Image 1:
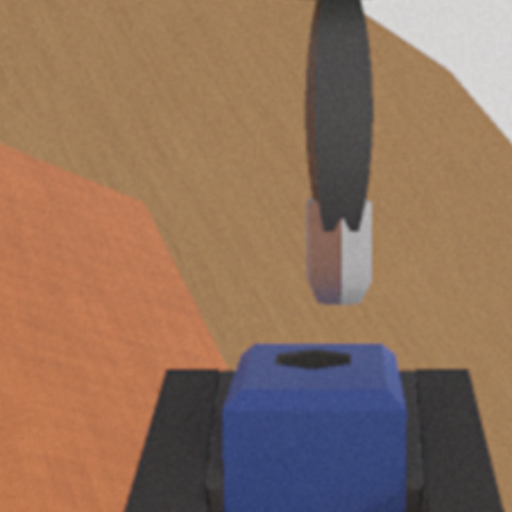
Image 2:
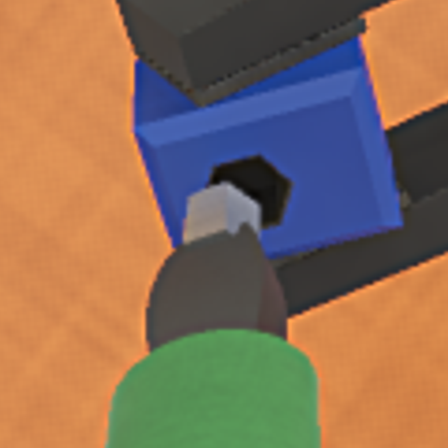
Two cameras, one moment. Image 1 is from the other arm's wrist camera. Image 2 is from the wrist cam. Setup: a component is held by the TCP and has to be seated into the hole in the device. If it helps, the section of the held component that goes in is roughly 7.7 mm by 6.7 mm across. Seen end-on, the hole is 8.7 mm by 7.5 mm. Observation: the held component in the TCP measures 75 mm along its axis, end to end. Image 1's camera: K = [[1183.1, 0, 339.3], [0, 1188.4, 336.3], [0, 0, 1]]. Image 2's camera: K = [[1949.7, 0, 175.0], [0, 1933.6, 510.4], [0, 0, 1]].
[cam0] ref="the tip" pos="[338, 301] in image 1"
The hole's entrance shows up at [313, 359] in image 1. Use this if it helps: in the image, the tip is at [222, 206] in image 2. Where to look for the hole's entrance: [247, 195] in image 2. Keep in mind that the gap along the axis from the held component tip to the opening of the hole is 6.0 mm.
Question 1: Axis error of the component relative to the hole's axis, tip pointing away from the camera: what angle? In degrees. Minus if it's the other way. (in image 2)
-1

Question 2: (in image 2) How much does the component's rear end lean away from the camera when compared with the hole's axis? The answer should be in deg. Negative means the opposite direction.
1

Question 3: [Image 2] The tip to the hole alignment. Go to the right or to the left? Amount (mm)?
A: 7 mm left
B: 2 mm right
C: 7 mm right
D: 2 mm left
B

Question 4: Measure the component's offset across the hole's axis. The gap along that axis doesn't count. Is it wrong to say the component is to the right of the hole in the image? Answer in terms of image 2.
Yes

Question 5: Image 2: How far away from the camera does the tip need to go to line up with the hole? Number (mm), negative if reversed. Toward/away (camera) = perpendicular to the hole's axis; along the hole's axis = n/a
2

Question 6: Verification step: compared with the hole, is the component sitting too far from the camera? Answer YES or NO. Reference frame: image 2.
NO

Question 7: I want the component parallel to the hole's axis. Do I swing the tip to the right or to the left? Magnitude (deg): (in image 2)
Left, 2°

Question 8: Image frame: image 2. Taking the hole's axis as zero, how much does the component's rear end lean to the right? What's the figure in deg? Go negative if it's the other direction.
-2

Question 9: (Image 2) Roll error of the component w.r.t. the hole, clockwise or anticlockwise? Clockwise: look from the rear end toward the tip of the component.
Anticlockwise

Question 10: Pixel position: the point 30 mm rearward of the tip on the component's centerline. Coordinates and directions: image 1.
[337, 15]

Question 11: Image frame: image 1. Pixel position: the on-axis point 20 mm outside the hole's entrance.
[312, 172]

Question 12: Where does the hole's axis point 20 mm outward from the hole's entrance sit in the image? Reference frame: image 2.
[252, 302]

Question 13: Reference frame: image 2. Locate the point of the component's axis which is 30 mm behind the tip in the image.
[214, 385]

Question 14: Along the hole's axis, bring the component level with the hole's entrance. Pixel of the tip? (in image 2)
[221, 177]

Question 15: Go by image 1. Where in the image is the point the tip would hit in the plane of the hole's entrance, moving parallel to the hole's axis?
[338, 354]
